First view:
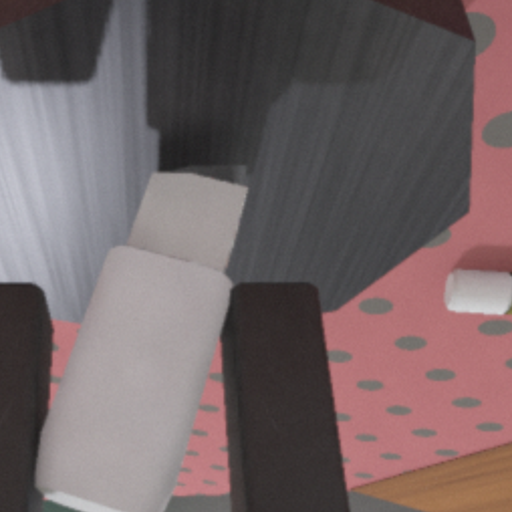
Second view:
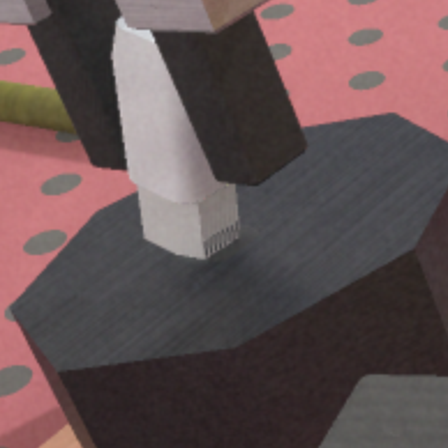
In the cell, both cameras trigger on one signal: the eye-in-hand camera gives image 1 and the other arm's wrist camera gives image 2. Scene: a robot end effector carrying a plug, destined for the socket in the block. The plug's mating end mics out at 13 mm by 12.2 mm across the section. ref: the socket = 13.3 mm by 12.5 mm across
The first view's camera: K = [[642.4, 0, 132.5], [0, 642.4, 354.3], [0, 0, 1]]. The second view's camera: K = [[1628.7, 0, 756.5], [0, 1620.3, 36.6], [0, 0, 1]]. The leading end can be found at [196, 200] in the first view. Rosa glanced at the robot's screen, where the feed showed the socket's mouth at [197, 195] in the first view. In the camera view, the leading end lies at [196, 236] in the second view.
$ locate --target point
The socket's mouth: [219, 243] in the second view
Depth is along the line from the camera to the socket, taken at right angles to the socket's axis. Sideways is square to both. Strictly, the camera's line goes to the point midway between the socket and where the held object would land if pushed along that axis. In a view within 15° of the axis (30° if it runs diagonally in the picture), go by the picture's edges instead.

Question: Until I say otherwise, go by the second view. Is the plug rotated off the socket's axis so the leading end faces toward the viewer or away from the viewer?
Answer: away

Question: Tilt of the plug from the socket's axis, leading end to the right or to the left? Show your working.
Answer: Leading end at [196, 236]
20 mm back along its center line: [185, 143]
If it were straight, that would be at [154, 141]
The difference has a component of 28.1 px to the right
At about 6.05 px/mm, that's 28.1 / 6.05 = 4.6 mm
Its back end leans asin(4.6 / 20) = 13° that way, so its leading end points to the left
=> left

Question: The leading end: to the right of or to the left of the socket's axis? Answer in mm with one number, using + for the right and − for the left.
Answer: -3.1

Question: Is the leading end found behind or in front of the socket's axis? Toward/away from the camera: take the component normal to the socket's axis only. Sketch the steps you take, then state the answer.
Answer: The second view: leading end at [196, 236], socket at [219, 243]
The first view: leading end at [196, 200], socket at [197, 195]
Let g be the gap along the axis, d the offset away from the second view's camera, and s the offset to the right in the second view
s ≈ -3.1 mm
In the second view it looks 2.9 mm out along the axis: 0.91 g + 0.41 d = 2.9
In the first view it looks -0.1 mm across the axis (right is positive): 0.79 d - 0.62 s = -0.1
Solving: g = 4.3 mm, d = -2.6 mm
=> in front
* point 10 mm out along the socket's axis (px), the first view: [200, 250]
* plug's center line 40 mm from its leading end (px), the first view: [107, 471]
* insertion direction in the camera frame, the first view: [0.00, -0.90, 0.43]
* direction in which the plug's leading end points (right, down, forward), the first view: [0.30, -0.90, 0.33]
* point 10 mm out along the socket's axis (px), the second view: [199, 197]
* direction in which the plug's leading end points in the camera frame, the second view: [-0.07, 0.87, 0.48]
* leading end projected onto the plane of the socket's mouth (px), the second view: [205, 255]
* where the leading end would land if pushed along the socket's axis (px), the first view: [195, 177]

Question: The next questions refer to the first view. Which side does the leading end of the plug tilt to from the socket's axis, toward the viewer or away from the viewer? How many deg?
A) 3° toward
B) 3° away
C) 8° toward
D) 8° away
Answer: A

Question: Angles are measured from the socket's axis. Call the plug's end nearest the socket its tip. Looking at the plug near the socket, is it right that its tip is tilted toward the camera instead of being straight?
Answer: Yes
